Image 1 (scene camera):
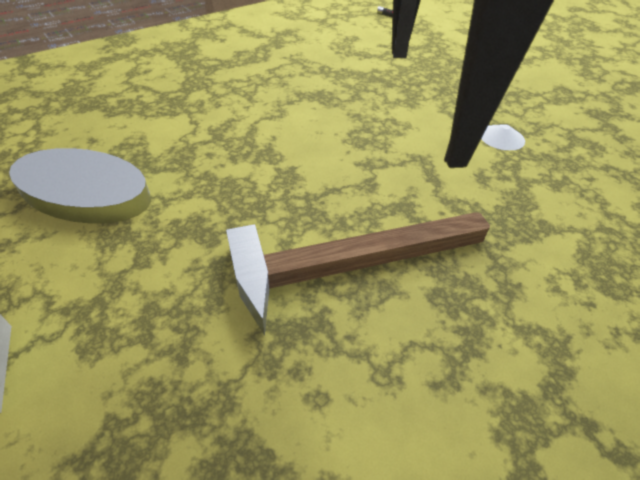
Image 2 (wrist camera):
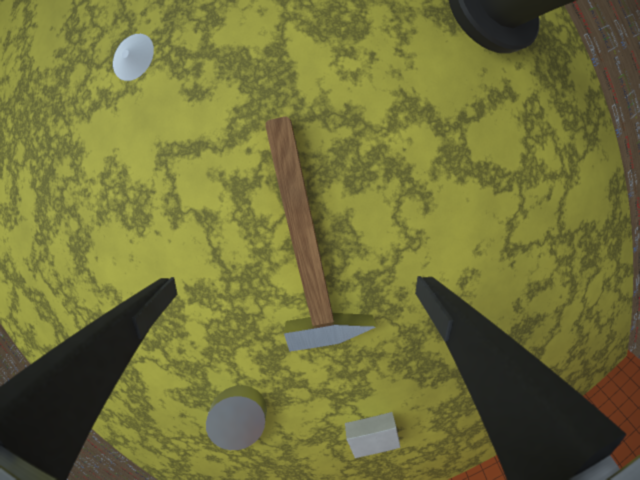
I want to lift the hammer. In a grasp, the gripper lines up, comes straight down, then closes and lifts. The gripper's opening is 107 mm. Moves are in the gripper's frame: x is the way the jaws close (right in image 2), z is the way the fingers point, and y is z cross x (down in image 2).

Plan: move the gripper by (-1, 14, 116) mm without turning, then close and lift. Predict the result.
It swings in the fingers, since they grip too far from its center of mass.
